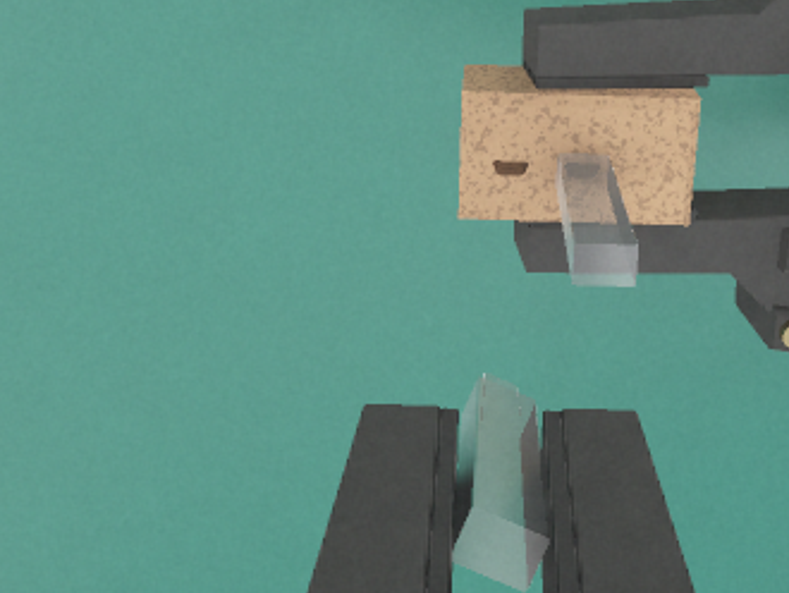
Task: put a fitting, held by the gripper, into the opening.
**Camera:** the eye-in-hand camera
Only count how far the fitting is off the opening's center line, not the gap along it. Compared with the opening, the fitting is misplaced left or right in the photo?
Left

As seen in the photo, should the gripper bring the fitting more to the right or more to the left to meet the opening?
It should bring it more to the right.

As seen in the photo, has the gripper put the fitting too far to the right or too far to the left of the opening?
It has put it too far to the left.

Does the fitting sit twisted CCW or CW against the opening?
It sits twisted 21.5° CW.

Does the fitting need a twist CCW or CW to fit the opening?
It needs a 21.5° twist CCW.

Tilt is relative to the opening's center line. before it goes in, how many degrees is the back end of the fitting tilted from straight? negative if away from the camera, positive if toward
+12.2°

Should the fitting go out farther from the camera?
No

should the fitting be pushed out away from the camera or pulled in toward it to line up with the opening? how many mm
pulled in toward the camera, 20 mm
